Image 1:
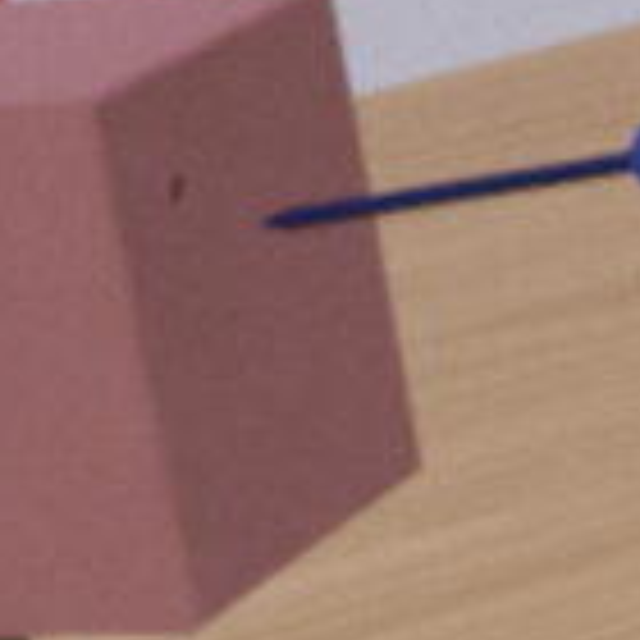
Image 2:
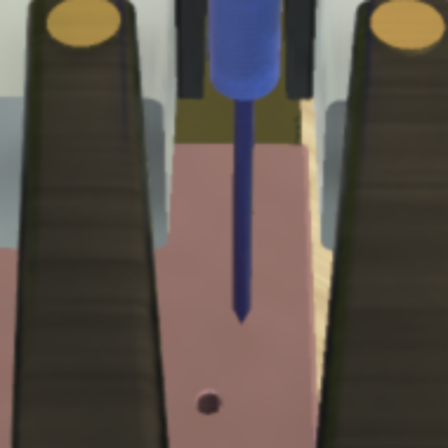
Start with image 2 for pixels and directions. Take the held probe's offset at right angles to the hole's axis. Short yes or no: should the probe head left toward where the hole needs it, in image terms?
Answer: Yes

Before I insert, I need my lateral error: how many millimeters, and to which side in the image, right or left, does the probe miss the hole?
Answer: 3.3 mm, right

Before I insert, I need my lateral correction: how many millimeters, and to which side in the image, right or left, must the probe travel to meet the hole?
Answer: 3.3 mm, left

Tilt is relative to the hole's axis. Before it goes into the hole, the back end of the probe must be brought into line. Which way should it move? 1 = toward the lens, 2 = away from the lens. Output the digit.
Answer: 2

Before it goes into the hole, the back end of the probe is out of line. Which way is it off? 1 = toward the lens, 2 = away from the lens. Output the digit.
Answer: 1

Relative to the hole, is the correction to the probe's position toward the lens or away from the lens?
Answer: Toward the lens
